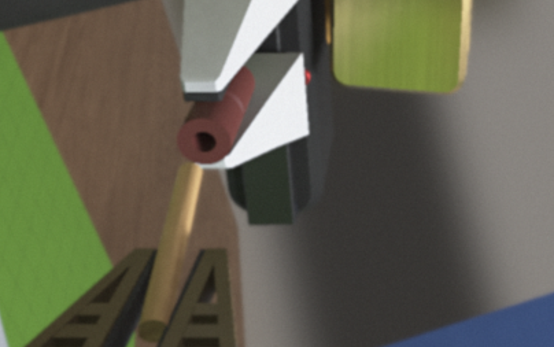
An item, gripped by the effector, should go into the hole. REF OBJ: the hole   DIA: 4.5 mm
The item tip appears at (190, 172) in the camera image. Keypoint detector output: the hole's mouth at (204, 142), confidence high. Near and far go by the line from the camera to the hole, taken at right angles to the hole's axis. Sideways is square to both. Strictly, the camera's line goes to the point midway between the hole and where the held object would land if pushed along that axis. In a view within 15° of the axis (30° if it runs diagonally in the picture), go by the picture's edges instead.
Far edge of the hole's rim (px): (199, 151)
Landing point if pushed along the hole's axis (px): (204, 142)
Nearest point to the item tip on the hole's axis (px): (190, 172)
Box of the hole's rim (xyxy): [191, 131, 216, 152]
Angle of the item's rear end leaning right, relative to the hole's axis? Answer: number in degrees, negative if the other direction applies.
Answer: 7
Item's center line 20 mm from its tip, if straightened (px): (153, 251)
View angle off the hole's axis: 36°
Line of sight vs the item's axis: 36°
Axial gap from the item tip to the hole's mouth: 9.5 mm
